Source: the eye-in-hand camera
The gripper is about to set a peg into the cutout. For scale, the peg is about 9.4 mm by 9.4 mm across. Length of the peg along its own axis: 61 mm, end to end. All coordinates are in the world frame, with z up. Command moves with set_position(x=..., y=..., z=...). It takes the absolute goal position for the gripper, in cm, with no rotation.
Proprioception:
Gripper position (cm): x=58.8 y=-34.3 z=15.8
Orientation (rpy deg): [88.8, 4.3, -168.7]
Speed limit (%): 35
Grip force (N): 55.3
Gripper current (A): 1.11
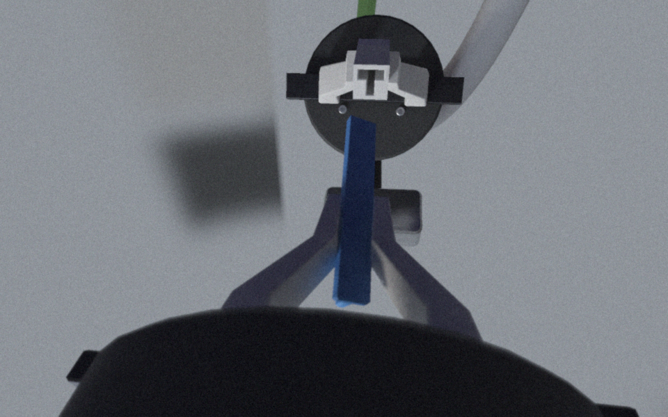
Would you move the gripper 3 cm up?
set_position(x=58.8, y=-34.3, z=18.8)
